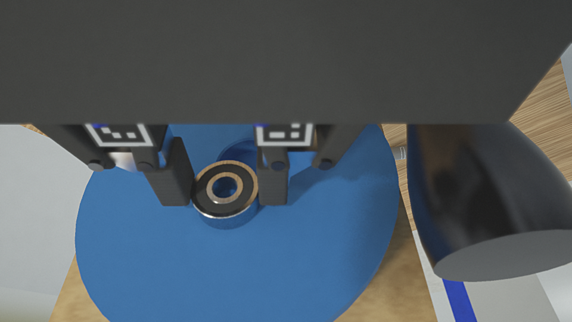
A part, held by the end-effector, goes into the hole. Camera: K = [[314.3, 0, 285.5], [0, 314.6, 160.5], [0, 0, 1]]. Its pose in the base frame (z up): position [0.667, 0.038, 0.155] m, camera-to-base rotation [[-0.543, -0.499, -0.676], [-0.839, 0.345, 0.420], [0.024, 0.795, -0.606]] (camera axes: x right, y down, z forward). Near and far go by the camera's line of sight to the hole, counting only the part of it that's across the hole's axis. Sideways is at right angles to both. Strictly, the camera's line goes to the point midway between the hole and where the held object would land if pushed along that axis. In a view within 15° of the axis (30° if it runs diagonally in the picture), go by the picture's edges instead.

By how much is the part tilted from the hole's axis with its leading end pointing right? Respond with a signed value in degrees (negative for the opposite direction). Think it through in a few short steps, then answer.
Leading end at (228, 199)
10 mm back along its center line: (224, 186)
If it were straight, that would be at (222, 187)
The difference has a component of 2.3 px right
At about 2.59 px/mm, that's 2.3 / 2.59 = 0.9 mm
Its back end leans asin(0.9 / 10) = 5° that way, so its leading end points left
Answer: -5
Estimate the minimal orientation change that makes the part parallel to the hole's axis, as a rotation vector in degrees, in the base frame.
[0, 0, 6]
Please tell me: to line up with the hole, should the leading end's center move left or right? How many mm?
13.6 mm right
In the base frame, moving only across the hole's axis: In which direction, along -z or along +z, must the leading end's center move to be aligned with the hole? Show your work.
Move right ≈ 13.6 mm, along [-0.41, -0.83, -0.39]
Move farther from the camera ≈ 16.5 mm, along [0.17, 0.35, -0.92]
z: 13.6 × -0.39 + 16.5 × -0.92 = -20.5 mm
Answer: -z
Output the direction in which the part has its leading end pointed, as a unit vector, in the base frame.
[-0.85, 0.53, 0.00]
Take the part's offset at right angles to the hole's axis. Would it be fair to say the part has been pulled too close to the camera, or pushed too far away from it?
pulled
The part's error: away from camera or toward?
Toward the camera.
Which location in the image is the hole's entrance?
(246, 161)
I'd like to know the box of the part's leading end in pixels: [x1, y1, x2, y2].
[196, 173, 260, 229]
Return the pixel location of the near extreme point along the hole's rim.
(257, 184)
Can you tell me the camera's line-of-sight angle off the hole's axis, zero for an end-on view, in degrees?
39
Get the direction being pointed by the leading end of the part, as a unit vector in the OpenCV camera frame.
[0.02, 0.60, 0.80]
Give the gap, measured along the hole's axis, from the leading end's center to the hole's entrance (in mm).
1.5
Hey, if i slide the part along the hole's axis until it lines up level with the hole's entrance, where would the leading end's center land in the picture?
(229, 201)
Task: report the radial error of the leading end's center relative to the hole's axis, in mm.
21.4
